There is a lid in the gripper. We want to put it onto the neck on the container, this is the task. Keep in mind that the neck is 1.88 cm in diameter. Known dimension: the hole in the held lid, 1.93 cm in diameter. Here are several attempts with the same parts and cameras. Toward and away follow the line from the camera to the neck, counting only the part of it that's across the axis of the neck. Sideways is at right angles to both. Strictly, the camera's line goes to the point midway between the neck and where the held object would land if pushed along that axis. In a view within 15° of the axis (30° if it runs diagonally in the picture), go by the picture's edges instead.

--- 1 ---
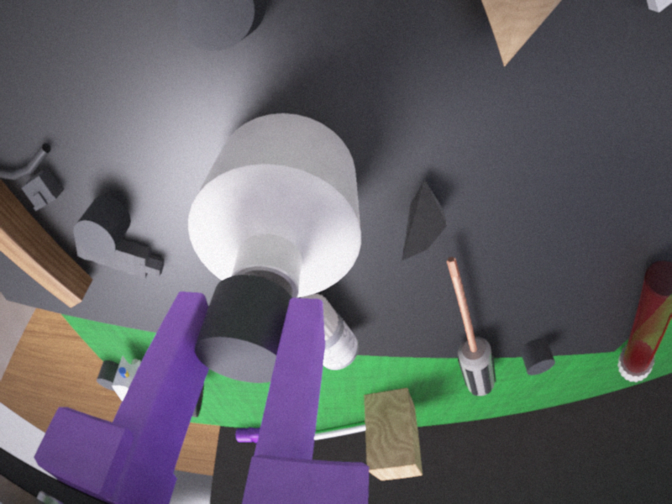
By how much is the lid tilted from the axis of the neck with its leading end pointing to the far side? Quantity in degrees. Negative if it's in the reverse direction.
-1.7

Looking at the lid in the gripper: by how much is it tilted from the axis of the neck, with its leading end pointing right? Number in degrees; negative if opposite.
3.7

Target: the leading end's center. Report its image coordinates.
(254, 302)

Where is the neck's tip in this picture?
(263, 290)

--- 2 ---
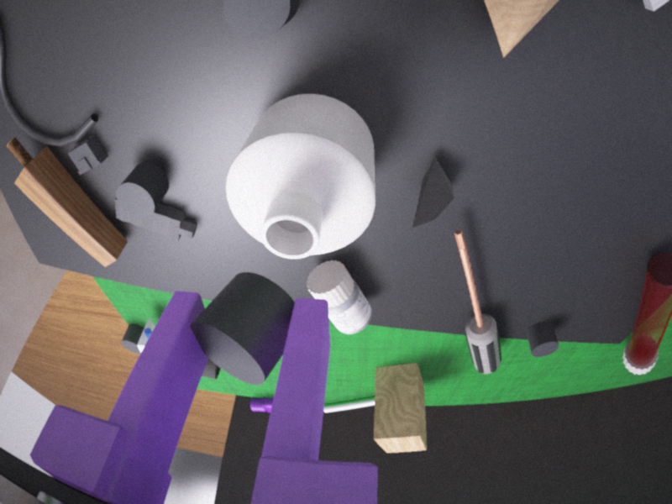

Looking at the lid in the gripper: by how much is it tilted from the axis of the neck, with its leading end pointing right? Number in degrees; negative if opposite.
21.7

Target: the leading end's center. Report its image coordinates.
(266, 304)

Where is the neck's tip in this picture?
(289, 238)

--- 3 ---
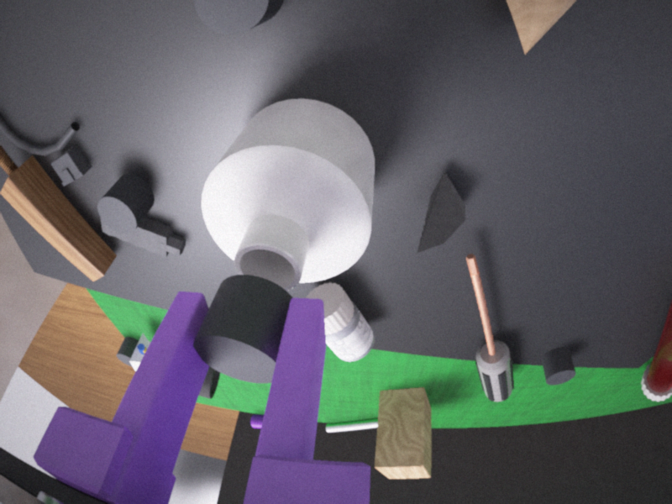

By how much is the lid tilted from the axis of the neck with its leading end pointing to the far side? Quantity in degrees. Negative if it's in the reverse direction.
-1.2

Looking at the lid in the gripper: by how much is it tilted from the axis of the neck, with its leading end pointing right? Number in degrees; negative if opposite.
2.6

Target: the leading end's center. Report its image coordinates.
(258, 302)

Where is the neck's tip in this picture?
(267, 270)

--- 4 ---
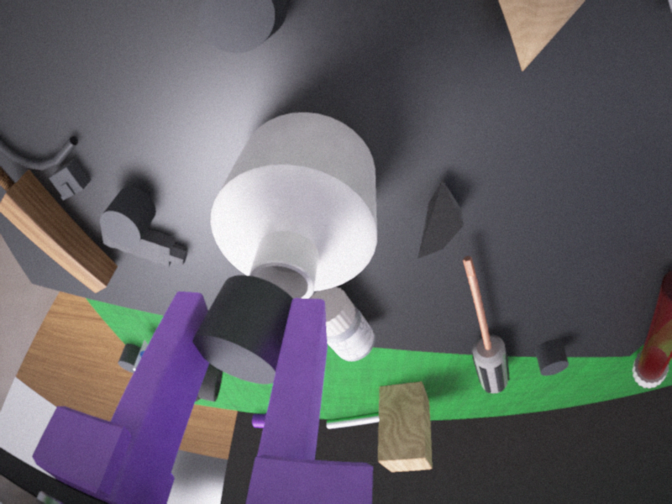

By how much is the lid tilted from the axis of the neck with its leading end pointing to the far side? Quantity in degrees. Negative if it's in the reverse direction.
-4.0

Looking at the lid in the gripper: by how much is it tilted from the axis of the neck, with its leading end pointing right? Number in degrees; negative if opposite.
10.2

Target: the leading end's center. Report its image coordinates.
(261, 302)

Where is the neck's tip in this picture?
(281, 284)

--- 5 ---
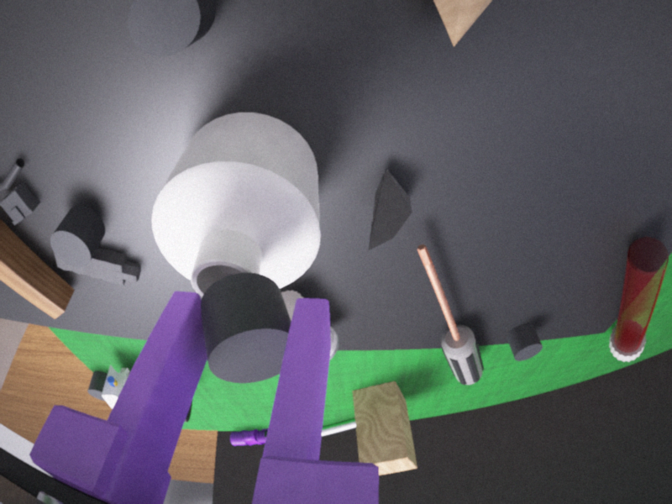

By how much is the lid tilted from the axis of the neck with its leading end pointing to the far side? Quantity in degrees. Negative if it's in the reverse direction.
6.9

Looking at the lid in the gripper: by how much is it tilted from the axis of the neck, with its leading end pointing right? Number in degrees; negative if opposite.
-15.1

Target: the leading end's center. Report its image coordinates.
(241, 302)

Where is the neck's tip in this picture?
(223, 285)

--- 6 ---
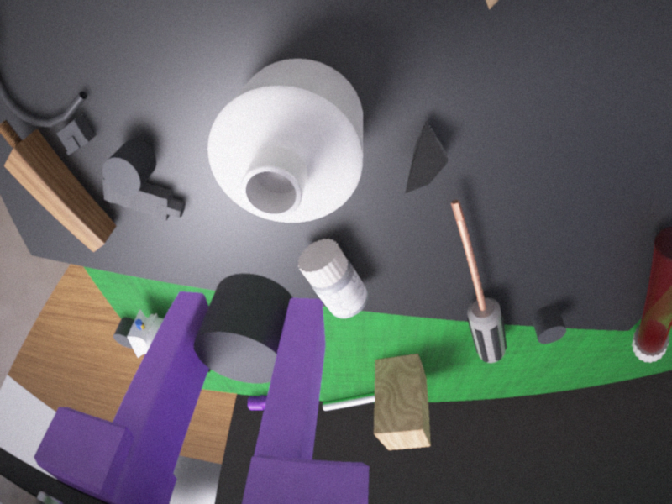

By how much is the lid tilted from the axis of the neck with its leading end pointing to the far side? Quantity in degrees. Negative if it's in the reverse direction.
2.7

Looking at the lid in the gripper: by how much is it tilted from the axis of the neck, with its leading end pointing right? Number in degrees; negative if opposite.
2.3

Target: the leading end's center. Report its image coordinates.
(255, 302)

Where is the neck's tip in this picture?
(270, 193)
